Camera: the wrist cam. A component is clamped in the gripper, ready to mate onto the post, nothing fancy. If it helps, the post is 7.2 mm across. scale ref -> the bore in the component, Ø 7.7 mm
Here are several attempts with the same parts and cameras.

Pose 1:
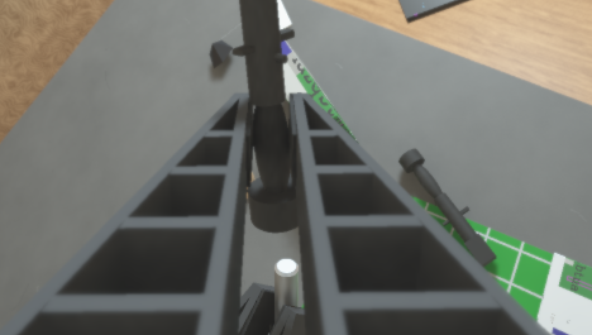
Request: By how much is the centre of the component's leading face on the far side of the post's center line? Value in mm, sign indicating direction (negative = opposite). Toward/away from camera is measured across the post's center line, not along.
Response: -5.9
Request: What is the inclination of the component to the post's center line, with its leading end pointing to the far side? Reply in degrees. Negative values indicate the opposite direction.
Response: -3
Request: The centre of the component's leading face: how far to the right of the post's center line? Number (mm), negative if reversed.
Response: -2.3
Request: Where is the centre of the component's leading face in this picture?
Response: [278, 215]

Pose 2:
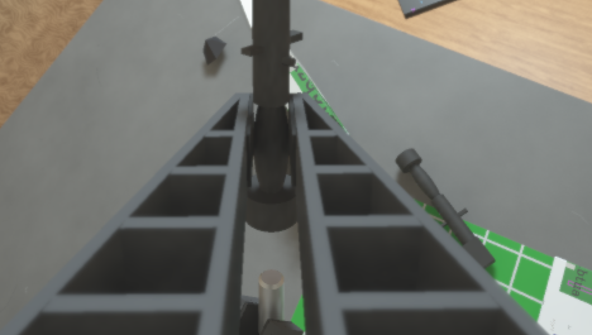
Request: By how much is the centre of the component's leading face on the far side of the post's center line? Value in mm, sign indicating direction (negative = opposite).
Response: 3.9
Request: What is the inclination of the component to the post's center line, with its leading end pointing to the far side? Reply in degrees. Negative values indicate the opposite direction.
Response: -2
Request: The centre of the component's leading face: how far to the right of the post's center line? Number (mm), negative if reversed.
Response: 0.1
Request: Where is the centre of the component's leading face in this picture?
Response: [271, 214]

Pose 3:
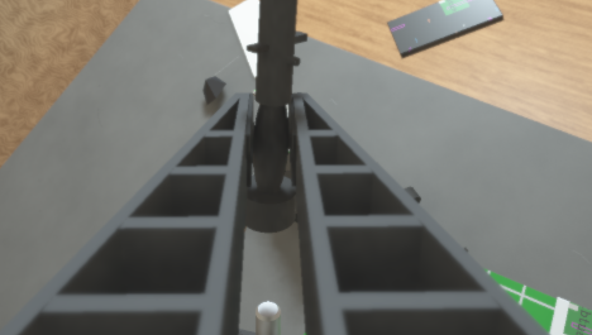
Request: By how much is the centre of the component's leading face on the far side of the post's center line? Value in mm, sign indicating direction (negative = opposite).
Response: 2.5
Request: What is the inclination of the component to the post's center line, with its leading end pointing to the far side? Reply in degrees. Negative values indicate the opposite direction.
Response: 1
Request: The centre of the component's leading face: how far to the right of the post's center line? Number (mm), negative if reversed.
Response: -0.1
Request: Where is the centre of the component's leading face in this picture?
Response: [267, 216]

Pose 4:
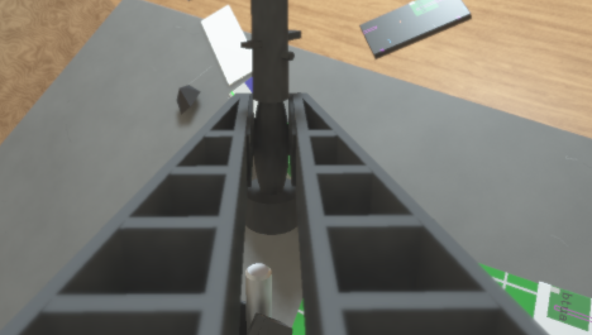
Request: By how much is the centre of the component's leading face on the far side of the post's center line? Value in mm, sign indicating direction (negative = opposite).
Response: 0.3
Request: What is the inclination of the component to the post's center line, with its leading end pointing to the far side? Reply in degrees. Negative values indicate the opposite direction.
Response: 0
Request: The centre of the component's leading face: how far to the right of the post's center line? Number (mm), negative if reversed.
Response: 3.9
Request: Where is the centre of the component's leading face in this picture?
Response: [272, 219]

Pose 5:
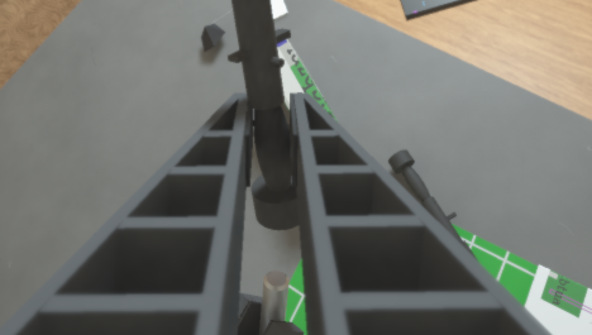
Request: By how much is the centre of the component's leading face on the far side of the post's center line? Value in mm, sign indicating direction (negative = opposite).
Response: 4.9
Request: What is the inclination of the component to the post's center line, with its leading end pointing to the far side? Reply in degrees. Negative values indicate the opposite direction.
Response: 0
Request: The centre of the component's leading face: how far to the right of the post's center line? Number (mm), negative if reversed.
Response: 0.1
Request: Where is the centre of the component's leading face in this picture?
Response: [283, 212]

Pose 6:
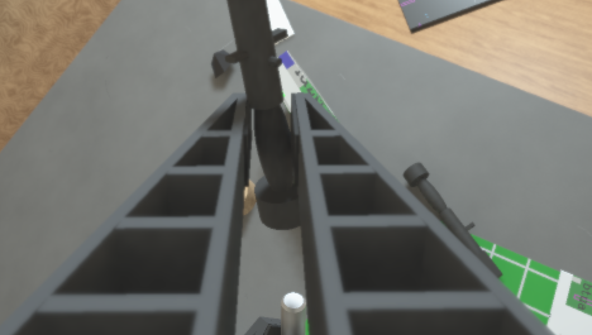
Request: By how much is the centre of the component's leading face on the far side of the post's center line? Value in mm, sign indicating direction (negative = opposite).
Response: 1.9
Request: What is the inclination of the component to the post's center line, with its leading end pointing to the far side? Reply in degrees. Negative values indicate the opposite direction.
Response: 1
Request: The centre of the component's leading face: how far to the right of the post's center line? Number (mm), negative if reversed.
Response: -2.1
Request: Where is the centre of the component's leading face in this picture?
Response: [287, 211]

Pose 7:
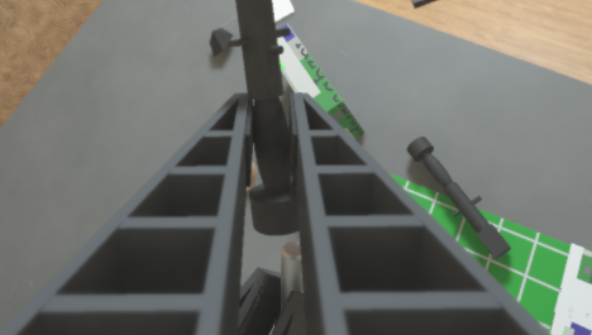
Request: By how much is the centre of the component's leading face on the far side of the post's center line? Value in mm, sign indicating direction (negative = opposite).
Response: -0.6
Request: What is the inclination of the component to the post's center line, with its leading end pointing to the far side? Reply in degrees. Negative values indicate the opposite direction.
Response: -13
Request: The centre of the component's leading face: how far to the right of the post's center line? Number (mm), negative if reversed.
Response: -3.3
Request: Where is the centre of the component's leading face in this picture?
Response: [282, 222]

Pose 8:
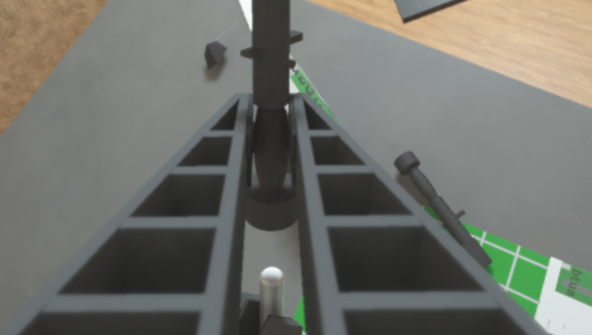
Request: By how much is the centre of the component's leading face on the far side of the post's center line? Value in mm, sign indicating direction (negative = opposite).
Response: 0.0
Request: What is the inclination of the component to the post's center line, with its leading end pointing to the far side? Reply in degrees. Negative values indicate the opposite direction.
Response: 0
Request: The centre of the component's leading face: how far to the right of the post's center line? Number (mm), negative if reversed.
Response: 0.0
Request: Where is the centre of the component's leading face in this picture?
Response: [271, 213]
